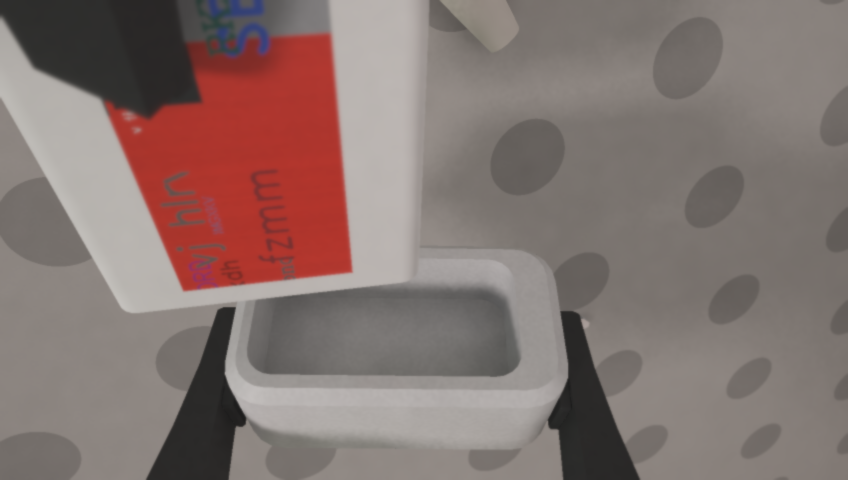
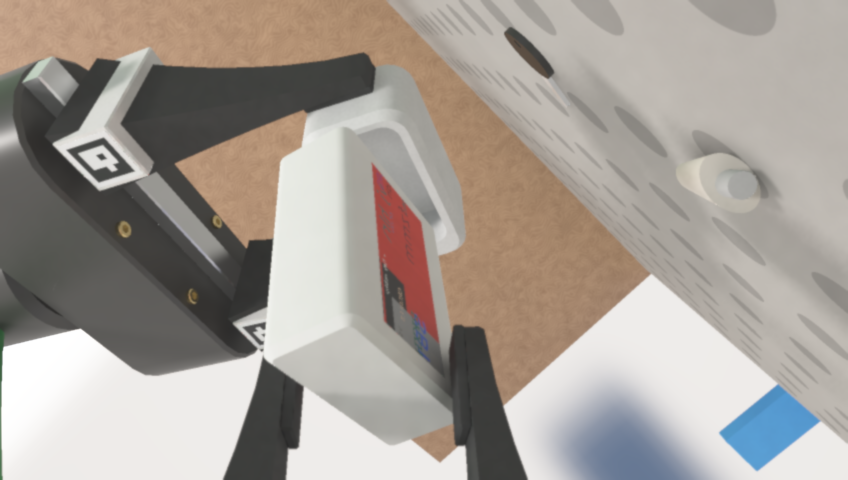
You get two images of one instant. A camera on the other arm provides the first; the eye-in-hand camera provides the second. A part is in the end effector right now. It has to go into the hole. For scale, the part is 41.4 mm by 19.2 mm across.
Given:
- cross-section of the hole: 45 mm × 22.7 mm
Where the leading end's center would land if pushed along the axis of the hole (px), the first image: [290, 308]
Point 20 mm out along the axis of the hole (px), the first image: [383, 244]

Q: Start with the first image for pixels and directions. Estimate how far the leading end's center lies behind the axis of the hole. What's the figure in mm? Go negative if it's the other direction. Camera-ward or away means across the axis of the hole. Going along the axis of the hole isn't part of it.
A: 4.2
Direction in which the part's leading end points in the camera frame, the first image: [-0.02, 0.66, 0.75]
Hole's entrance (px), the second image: [386, 197]
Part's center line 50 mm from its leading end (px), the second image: [372, 374]
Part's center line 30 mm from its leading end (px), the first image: [235, 82]
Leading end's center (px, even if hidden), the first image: [274, 251]

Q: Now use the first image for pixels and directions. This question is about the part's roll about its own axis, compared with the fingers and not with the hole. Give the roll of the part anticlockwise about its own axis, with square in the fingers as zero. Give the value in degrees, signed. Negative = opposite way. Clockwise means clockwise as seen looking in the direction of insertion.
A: 32
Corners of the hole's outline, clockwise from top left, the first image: [263, 256], [512, 259], [524, 377], [242, 374]
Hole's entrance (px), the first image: [386, 313]

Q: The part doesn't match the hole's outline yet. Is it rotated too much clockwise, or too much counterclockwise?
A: It's rotated too much counterclockwise.

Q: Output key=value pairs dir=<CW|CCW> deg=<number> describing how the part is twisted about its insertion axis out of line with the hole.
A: dir=CCW deg=9
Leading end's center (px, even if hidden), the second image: [362, 197]
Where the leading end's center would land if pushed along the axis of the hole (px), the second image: [364, 153]
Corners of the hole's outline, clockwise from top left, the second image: [312, 149], [393, 122], [450, 238], [380, 257]

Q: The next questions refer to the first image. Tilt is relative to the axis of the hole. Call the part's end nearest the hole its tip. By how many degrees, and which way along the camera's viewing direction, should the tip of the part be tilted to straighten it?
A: 5° away from the camera

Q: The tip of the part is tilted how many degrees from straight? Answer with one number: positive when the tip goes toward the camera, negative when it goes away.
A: +5°
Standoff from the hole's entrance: 16.8 mm

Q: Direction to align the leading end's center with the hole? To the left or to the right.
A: Right

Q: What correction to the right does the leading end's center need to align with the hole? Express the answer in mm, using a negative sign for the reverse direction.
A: 15.9

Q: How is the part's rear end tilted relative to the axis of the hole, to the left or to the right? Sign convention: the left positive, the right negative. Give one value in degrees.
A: -1

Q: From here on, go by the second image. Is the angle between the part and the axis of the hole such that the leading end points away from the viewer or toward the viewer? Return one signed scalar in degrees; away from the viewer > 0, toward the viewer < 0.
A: 2

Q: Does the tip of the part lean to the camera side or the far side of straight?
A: It leans to the far side, by 2°.
